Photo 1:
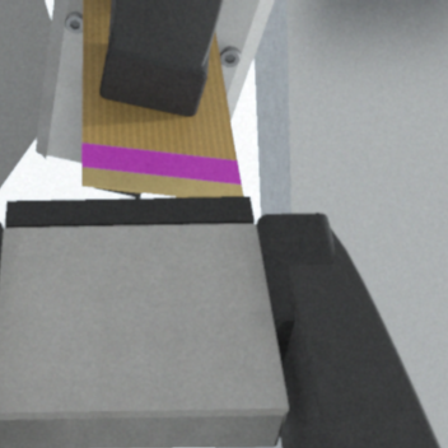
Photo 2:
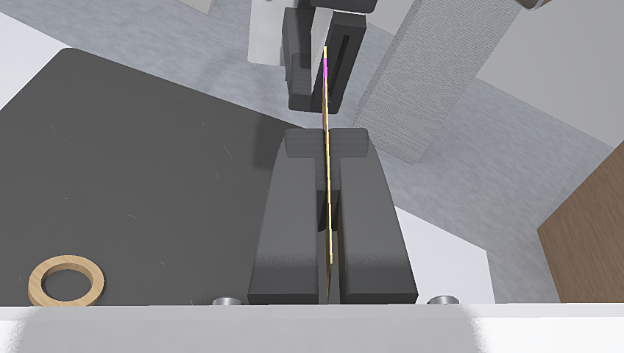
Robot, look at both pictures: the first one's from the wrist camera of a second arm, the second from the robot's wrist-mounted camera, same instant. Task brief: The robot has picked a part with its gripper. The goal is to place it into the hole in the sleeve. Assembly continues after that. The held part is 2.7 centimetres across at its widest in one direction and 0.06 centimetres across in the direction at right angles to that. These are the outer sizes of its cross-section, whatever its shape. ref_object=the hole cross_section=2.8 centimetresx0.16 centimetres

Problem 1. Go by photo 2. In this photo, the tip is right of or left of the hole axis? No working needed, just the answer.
Left

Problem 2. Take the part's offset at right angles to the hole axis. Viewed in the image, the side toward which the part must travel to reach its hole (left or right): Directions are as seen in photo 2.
Right

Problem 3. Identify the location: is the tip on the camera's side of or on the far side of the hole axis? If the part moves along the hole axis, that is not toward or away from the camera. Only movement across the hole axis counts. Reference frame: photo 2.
Camera's side

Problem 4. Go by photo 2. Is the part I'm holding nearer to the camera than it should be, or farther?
It's nearer than it should be.

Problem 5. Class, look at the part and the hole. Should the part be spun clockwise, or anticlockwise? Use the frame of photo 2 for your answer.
clockwise

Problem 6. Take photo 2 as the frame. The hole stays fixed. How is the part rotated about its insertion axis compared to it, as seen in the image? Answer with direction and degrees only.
counterclockwise 10 degrees

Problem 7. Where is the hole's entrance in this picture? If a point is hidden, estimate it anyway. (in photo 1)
(128, 219)

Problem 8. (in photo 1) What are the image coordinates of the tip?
(164, 194)

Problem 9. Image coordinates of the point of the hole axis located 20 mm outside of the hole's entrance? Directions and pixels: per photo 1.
(124, 132)

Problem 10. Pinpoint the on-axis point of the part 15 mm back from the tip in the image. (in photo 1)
(159, 134)

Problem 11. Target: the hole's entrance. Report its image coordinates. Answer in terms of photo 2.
(336, 71)

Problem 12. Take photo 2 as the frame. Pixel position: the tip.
(324, 83)

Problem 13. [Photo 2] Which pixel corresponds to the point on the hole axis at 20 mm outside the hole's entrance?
(338, 125)

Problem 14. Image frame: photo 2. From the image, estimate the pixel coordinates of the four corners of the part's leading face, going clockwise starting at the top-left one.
(323, 48), (326, 48), (324, 112), (322, 112)

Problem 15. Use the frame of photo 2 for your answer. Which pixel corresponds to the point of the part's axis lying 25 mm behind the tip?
(326, 160)

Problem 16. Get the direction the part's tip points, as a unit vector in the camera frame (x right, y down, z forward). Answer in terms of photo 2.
[0.00, -0.86, 0.51]

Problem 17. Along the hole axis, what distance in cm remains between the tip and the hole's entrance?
1.06 cm

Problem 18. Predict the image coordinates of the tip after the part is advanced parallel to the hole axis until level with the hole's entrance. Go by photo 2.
(323, 54)

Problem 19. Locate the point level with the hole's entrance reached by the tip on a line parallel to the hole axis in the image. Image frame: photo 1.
(168, 242)

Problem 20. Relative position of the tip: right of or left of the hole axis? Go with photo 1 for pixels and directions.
Right

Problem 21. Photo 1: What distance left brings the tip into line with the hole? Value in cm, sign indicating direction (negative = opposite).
+0.58
